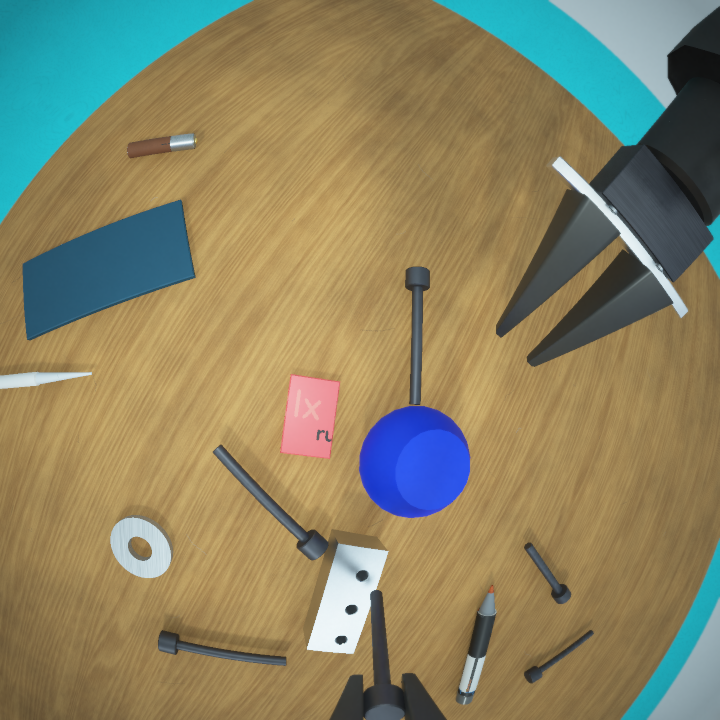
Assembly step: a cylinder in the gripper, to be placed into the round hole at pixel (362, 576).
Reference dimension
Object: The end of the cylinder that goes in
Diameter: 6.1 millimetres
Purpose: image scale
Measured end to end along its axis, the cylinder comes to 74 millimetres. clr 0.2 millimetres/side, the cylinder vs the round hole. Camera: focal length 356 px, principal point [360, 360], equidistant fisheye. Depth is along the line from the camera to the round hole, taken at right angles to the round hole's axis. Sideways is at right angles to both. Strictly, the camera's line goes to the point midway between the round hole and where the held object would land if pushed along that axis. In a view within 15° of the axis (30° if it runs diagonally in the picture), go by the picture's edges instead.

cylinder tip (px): [376, 594]
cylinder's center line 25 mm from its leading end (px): [378, 626]
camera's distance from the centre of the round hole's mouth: 18.9 cm
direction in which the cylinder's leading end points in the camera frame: [0.00, 0.00, 1.00]
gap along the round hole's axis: 8 mm
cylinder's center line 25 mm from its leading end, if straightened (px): [392, 620]
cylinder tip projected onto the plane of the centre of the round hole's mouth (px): [372, 586]
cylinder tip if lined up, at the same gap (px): [366, 583]
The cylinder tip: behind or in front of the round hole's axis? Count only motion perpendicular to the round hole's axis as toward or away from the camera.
behind
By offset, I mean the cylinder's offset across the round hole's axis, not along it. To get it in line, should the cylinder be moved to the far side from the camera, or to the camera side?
To the camera side, 9 mm.
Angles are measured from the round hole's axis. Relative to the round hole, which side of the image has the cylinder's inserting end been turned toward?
Right
